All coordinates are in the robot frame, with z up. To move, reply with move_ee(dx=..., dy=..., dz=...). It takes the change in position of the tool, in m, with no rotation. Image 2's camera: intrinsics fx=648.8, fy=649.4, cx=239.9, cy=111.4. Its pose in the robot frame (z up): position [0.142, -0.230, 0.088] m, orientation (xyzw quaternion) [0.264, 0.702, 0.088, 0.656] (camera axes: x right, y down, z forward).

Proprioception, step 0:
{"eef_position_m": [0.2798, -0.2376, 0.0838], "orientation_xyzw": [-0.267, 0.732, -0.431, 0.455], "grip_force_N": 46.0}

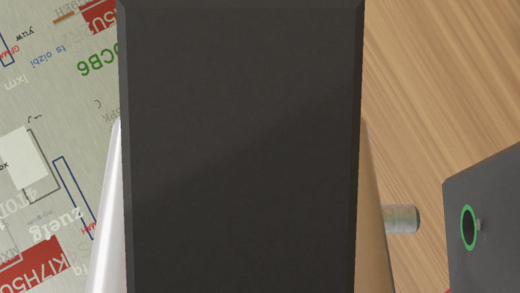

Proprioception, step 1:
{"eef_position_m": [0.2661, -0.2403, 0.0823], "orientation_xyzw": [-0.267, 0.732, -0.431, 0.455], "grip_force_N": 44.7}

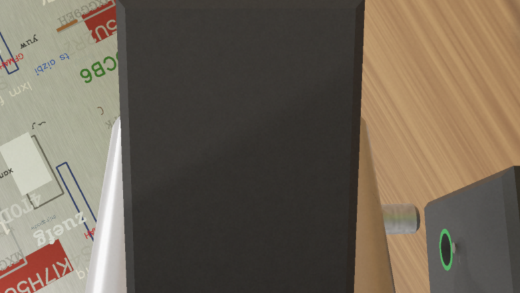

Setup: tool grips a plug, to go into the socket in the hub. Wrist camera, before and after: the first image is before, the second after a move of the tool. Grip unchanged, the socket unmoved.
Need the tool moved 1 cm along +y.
move_ee(dx=0.0000, dy=0.0100, dz=0.0000)
